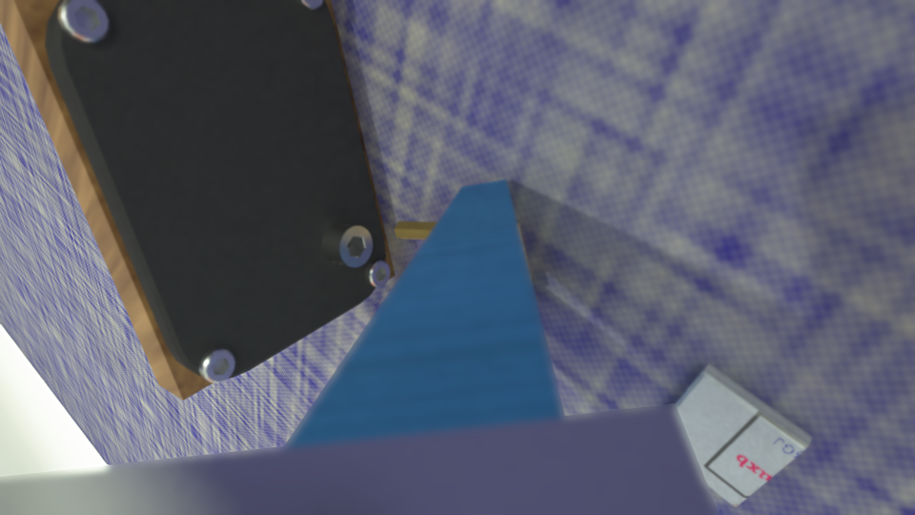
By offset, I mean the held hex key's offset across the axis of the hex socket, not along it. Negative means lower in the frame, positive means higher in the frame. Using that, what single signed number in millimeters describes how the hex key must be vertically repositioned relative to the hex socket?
-5.3 mm
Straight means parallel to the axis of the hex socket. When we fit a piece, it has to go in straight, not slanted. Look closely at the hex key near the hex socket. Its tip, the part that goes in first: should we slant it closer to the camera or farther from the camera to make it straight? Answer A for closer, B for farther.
A
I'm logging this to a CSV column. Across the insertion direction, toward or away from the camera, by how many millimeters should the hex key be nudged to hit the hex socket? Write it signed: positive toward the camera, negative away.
10.6
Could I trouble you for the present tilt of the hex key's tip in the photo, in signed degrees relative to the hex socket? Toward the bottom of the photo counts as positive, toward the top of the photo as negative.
+4°
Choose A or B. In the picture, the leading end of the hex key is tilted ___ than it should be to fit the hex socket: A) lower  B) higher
A
